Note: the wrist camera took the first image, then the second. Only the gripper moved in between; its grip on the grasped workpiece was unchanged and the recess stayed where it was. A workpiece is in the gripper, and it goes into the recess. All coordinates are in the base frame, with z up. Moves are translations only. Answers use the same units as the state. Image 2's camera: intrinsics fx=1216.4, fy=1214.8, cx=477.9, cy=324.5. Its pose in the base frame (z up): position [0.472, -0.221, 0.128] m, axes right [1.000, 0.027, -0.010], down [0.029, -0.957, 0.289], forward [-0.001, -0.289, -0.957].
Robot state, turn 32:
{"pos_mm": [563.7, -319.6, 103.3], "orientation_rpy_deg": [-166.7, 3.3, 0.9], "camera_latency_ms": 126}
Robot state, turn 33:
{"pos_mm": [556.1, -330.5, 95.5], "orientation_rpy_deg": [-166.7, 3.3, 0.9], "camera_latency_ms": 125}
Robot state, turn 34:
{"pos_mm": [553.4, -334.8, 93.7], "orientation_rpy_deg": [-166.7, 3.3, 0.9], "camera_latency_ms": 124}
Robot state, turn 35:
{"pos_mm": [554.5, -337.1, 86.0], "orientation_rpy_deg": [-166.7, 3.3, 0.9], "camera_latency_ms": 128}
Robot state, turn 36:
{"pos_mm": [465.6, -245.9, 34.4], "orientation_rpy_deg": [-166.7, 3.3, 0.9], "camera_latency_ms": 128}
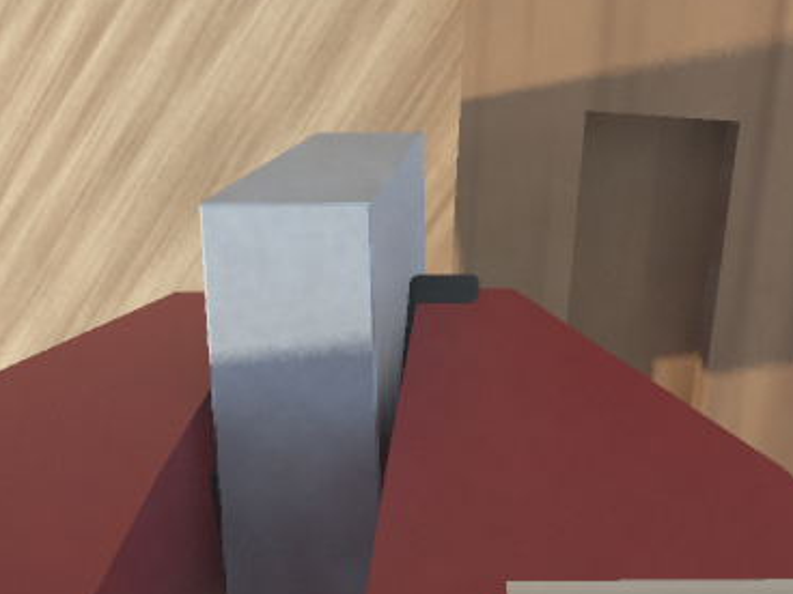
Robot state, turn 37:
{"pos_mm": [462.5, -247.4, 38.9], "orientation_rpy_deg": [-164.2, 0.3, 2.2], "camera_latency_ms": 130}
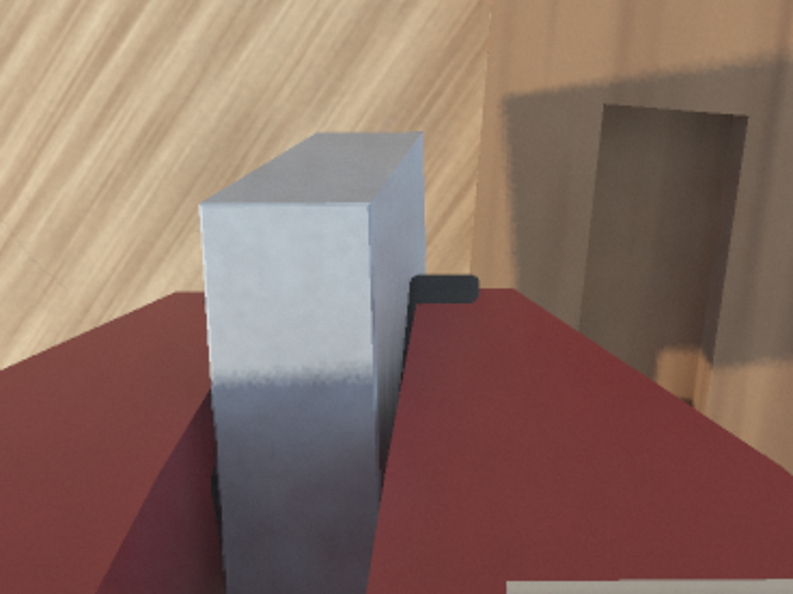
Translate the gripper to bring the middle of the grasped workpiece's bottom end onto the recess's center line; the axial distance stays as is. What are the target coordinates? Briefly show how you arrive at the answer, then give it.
Now at [462.5, -247.4, 38.9]
Move by [26.8, -1.0, 0.0]
x: 462.5 + 26.8 = 489.3
y: -247.4 - 1.0 = -248.4
z: 38.9 + 0.0 = 38.9
Final answer: [489.3, -248.4, 38.9]

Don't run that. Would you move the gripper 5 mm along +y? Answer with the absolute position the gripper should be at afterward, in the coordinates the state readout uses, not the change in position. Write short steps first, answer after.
Now at [462.5, -247.4, 38.9]
Move by [0.0, 5.0, 0.0]
x: 462.5 + 0.0 = 462.5
y: -247.4 + 5.0 = -242.4
z: 38.9 + 0.0 = 38.9
Final answer: [462.5, -242.4, 38.9]

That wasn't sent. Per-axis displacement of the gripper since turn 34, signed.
[-90.9, 87.4, -54.8]

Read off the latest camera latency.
130 ms
